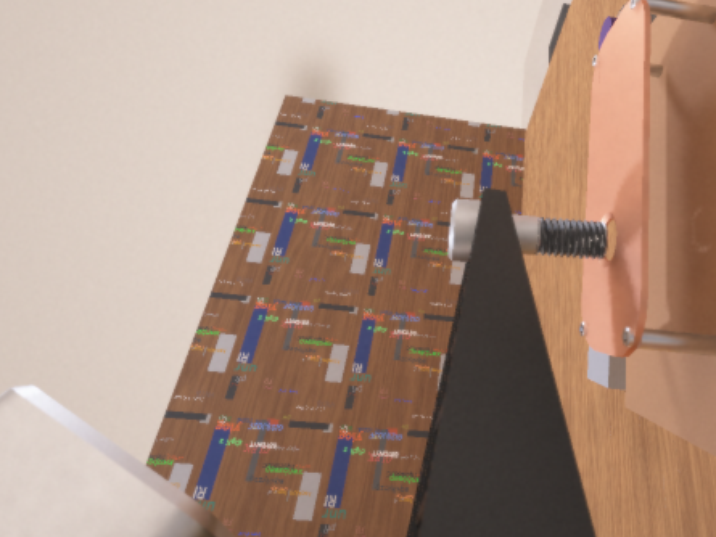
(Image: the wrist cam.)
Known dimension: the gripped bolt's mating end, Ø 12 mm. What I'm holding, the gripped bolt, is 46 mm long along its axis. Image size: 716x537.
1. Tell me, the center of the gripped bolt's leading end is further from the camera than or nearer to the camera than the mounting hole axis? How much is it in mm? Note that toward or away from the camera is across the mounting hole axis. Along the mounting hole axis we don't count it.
1.1 mm further
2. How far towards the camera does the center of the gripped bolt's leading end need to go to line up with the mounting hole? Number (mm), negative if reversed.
1.1
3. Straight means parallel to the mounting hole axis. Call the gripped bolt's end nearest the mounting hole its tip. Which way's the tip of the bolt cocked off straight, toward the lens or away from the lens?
Toward
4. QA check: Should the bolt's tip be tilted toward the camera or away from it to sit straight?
The tip should be tilted 3° away from the camera.
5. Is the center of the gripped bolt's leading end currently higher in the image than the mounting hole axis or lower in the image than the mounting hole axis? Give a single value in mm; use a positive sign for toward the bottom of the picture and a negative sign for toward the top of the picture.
0.5
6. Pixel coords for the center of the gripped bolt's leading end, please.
[603, 240]
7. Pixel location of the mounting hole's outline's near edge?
[613, 240]
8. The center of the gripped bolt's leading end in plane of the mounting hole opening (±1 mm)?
Yes
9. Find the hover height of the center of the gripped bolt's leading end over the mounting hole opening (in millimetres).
0.5
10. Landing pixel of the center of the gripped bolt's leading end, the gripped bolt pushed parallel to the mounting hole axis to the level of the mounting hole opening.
[604, 240]
